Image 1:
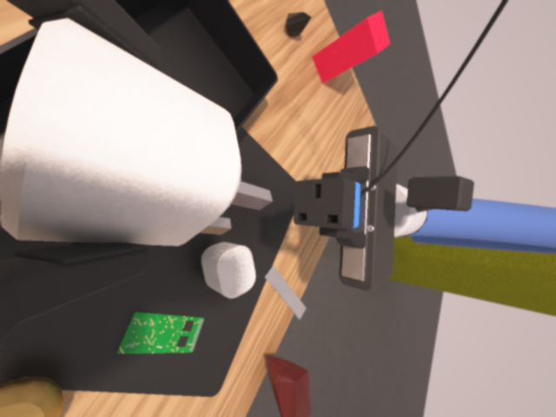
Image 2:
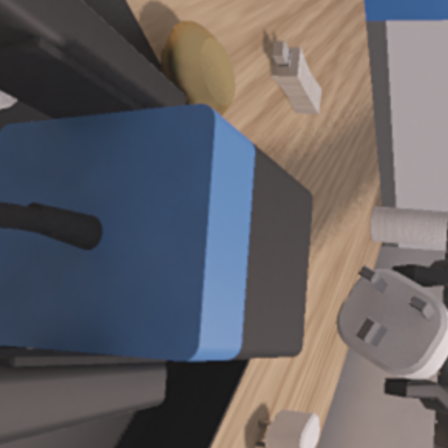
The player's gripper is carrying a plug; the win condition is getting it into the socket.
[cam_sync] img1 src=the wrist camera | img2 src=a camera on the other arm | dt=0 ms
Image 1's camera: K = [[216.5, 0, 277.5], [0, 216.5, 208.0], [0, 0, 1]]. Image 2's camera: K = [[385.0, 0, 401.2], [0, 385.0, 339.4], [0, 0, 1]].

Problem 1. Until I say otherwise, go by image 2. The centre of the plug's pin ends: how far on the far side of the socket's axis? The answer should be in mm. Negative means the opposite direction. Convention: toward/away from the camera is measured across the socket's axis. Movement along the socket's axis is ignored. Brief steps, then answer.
Image 2: tip at x=377, y=310, socket at x=222, y=271
Image 1: tip at x=240, y=192, socket at x=316, y=202
Let g be the gap along the axis, d the offset away from image 2's camera, and s the offset downward in image 2
s ≈ -2.1 mm
In image 2 it looks 50.1 mm out along the axis: 0.65 g - 0.76 d - 0.02 s = 50.1
In image 1 it looks 28.3 mm out along the axis: 0.54 g + 0.8 d + 0.27 s = 28.3
Solving: g = 66.6 mm, d = -8.9 mm
So: -8.9
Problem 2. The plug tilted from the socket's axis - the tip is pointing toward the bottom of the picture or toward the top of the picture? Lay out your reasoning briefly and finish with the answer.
Tip at x=377, y=310
50 mm back along its center line: x=407, y=333
If it were straight, that would be at x=409, y=321
The difference has a component of 12.7 px toward the bottom of the picture
At about 2.11 px/mm, that's 12.7 / 2.11 = 6.0 mm
Its tail end leans asin(6.0 / 50) = 7° that way, so its tip points toward the top of the picture
So: Up
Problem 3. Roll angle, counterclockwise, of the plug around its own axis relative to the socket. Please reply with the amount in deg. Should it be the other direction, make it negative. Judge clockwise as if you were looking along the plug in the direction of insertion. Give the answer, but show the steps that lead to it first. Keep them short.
Across its tip, its midline runs from x=359, y=338 to x=395, y=282
Matched to the socket, that would run from x=374, y=343 to x=380, y=278
So it's rolled about 28° counterclockwise
So: 28
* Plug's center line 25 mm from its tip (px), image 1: x=171, y=173
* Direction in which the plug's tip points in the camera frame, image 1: [0.67, 0.16, 0.72]
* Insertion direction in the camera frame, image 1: [0.67, 0.04, 0.74]
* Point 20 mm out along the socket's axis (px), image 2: x=280, y=288
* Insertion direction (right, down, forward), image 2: [-0.24, -0.03, -0.97]
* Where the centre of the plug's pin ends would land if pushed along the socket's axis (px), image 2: x=264, y=272
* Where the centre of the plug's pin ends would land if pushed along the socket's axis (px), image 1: x=329, y=202
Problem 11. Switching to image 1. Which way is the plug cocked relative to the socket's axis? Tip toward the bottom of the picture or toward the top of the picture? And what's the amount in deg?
7° down
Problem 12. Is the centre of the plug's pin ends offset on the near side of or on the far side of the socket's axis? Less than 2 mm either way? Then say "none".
Near side
